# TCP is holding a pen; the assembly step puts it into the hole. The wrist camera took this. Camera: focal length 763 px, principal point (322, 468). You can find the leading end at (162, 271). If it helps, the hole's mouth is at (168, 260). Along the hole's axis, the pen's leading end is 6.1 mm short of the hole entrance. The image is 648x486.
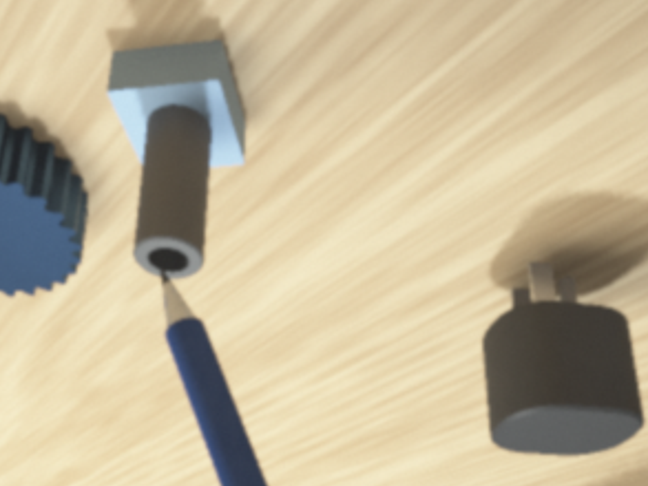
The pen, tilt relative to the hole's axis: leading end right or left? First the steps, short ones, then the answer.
Leading end at (162, 271)
30 mm back along its center line: (217, 417)
If it were straight, that would be at (148, 428)
The difference has a component of 67.9 px right
At about 6.24 px/mm, that's 67.9 / 6.24 = 10.9 mm
Its back end leans asin(10.9 / 30) = 21° that way, so its leading end points left
So: left
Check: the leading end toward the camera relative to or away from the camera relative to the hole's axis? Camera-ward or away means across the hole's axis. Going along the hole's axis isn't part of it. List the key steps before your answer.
Leading end at (162, 271), hole at (168, 260)
Gap along the axis ≈ 6.1 mm
Pushed straight in, it lands at (164, 243)
Its miss has a component of 16.4 px toward the camera
Scale that way ≈ 3.31 px/mm
Offset = 16.4 / 3.31 = 5.0 mm
So: toward
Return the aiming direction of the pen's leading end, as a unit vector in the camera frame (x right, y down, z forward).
[-0.37, -0.87, 0.31]
